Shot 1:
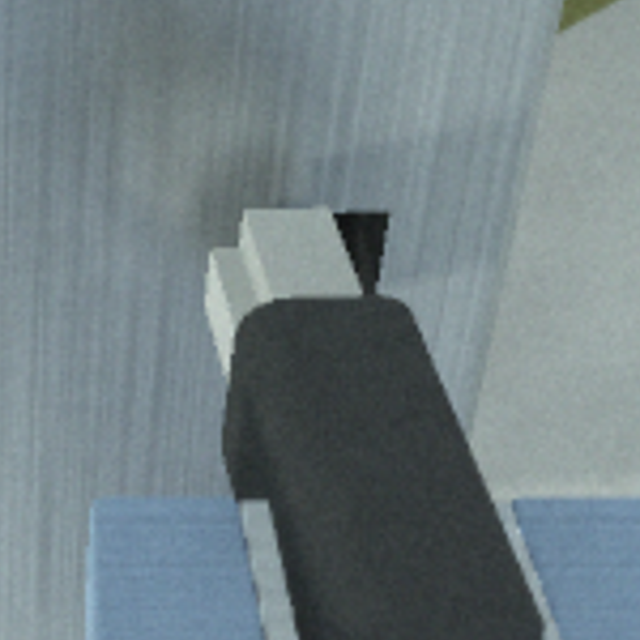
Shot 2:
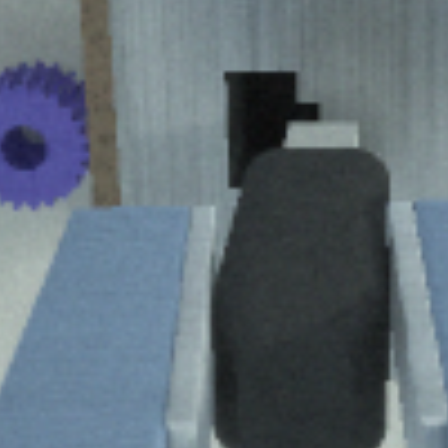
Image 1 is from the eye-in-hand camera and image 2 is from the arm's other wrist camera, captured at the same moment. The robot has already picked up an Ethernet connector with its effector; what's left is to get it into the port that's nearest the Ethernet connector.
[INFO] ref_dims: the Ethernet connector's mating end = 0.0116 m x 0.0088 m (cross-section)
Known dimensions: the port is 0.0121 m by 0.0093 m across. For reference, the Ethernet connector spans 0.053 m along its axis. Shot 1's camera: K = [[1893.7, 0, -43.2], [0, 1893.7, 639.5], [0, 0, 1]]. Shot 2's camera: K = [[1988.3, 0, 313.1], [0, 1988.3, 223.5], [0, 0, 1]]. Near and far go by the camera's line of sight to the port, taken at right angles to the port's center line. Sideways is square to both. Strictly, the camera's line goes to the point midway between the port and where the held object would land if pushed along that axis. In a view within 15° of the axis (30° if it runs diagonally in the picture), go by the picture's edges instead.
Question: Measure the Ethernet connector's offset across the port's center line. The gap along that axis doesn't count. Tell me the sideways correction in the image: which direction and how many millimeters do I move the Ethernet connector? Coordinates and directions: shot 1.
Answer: Right, 4 mm

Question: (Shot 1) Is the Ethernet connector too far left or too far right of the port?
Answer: left

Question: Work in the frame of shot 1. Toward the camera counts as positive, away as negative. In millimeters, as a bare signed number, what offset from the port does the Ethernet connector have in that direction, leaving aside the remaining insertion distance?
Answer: 6

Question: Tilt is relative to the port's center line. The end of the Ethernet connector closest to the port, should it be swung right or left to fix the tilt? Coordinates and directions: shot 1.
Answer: It should be swung left.

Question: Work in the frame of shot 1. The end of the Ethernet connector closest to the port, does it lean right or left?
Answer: It leans right.

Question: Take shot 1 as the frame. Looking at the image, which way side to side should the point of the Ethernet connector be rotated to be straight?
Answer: Left
